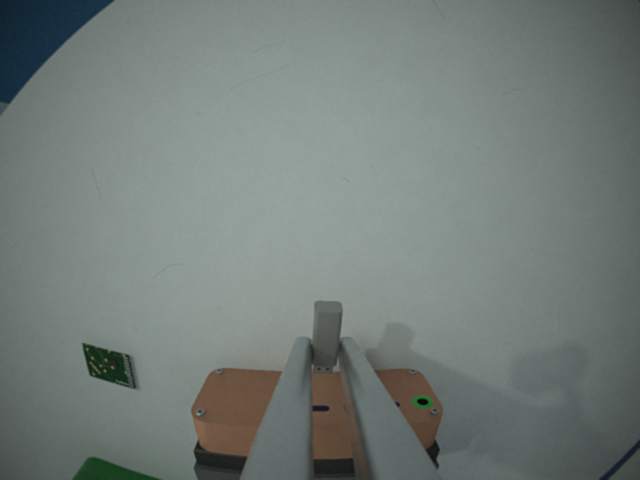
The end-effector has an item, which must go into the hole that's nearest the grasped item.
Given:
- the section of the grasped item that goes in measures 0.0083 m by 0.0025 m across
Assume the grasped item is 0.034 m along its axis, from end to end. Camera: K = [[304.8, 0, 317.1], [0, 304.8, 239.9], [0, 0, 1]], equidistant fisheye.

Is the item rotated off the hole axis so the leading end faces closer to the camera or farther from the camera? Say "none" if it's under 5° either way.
farther
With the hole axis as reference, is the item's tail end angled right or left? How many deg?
2° right
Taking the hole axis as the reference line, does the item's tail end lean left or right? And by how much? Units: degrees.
2° right
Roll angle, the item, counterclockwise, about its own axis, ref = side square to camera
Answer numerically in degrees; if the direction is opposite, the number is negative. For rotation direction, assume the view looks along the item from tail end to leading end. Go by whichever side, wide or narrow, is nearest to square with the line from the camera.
5
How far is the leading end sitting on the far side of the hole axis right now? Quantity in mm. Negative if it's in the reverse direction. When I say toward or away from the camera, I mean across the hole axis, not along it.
0
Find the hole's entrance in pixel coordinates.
[318, 408]
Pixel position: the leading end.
[322, 372]
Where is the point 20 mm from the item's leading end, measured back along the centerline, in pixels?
[325, 336]
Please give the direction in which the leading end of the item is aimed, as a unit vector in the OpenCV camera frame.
[-0.05, 0.94, 0.33]
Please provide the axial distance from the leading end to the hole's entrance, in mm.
20
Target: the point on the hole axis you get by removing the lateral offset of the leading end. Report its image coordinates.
[319, 372]
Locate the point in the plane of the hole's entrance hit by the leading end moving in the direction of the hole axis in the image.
[321, 408]
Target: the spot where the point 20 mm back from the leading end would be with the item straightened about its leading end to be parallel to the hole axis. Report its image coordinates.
[324, 331]
